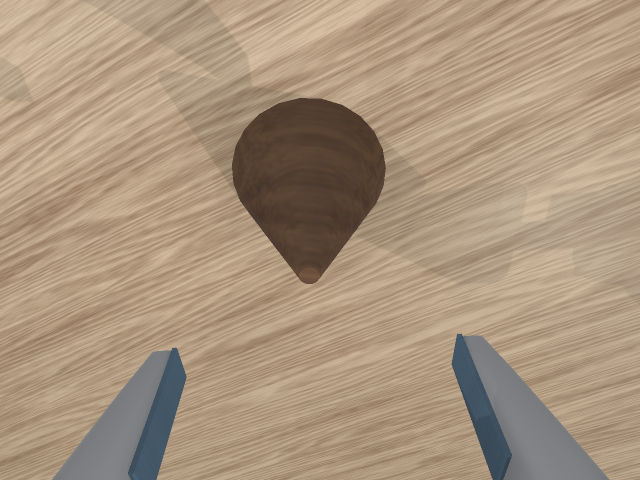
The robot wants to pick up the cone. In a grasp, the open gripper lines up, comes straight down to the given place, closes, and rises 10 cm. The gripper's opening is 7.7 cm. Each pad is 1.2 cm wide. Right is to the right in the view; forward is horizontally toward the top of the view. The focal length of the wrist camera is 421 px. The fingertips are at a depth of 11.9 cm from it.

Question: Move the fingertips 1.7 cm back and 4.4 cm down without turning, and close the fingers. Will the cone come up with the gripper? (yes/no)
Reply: no

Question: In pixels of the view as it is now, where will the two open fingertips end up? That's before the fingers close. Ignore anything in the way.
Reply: (218, 303) and (414, 293)

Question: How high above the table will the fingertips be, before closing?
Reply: 5.0 cm

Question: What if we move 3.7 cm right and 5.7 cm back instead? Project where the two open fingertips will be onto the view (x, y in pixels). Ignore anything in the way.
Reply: (313, 468) and (527, 458)

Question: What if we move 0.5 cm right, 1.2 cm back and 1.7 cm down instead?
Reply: (217, 345) and (449, 333)

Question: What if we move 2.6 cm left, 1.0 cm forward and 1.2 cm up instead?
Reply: (57, 375) and (368, 359)

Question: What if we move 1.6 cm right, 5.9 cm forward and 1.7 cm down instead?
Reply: (223, 139) and (543, 122)
